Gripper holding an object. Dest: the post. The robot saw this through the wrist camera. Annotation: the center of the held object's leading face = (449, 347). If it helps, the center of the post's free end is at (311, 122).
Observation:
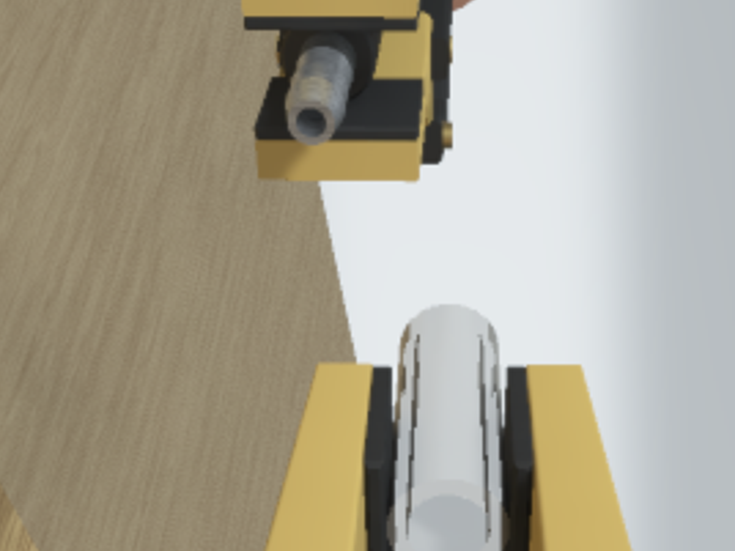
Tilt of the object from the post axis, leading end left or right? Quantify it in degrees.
Left, 1°

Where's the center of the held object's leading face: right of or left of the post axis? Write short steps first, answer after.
Leading end at (449, 347), post at (311, 122)
Gap along the axis ≈ 23.7 mm
Pushed straight on, it lands at (453, 247)
Its miss has a component of 158.7 px right
Scale that way ≈ 7.96 px/mm
Offset = 158.7 / 7.96 = 19.9 mm
So: Right

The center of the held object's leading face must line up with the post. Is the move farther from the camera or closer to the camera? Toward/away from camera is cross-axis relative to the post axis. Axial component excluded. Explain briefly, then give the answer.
Leading end at (449, 347), post at (311, 122)
Gap along the axis ≈ 23.7 mm
Pushed straight on, it lands at (453, 247)
Its miss has a component of 100.7 px farther from the camera
Scale that way ≈ 7.3 px/mm
Offset = 100.7 / 7.3 = 13.8 mm
So: Closer

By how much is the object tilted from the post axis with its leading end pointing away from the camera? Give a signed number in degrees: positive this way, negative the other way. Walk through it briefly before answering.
Leading end at (449, 347)
30 mm back along its center line: (448, 499)
If it were straight, that would be at (441, 515)
The difference has a component of 17.1 px closer to the camera
At about 7.93 px/mm, that's 17.1 / 7.93 = 2.2 mm
Its back end leans asin(2.2 / 30) = 4° that way, so its leading end points farther from the camera
So: 4

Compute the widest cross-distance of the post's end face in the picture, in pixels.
49 px

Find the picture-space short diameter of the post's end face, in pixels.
44 px

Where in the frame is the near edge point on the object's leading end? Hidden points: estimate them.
(457, 303)

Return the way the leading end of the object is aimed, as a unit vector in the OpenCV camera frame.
[0.02, -0.58, 0.82]

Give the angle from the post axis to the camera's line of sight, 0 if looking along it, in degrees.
24°
